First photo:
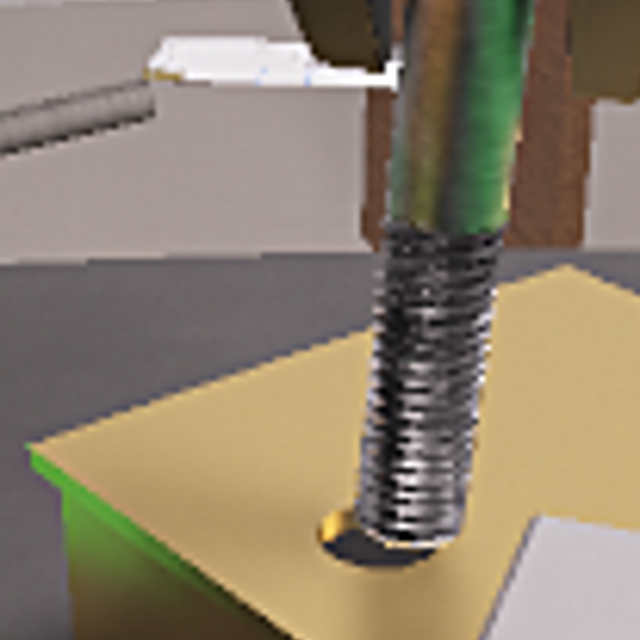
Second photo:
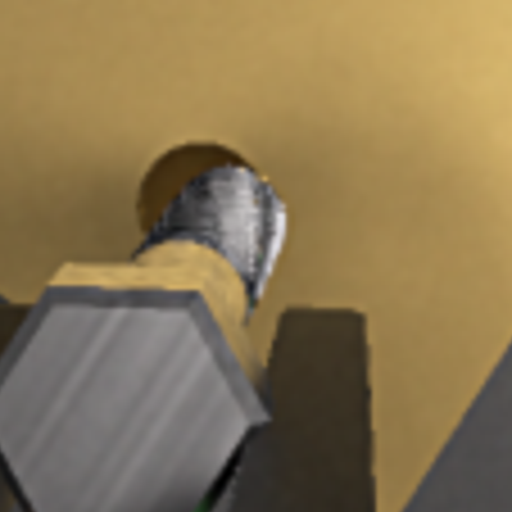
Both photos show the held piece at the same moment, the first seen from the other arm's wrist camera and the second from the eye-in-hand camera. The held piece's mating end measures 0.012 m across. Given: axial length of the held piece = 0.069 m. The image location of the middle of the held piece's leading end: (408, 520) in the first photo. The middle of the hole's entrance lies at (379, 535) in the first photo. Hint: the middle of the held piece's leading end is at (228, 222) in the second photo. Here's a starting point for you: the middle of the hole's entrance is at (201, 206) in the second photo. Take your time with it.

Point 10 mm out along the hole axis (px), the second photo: (181, 222)
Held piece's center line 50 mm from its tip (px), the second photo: (156, 349)
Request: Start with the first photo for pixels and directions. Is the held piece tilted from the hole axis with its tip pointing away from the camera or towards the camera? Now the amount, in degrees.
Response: Away, 3 degrees
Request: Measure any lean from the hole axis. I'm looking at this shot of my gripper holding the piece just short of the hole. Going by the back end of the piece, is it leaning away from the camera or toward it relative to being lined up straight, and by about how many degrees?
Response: Toward the camera, 3°
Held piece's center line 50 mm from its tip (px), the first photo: (461, 77)
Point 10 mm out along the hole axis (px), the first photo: (382, 456)
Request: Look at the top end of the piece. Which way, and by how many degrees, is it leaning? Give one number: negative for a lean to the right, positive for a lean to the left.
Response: -3°
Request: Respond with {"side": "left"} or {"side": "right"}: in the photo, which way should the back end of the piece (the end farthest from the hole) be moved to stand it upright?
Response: {"side": "left"}
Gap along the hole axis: 3.3 mm
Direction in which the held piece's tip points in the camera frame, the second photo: [-0.05, -0.06, 1.00]
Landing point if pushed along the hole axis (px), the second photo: (234, 216)
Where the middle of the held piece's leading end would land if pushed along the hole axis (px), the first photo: (407, 546)
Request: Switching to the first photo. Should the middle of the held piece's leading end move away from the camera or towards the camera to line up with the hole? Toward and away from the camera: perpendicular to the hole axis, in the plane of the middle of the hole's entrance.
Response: Away
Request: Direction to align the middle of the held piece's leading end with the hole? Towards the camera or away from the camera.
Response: Away
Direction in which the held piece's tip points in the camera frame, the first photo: [-0.09, 0.81, 0.58]
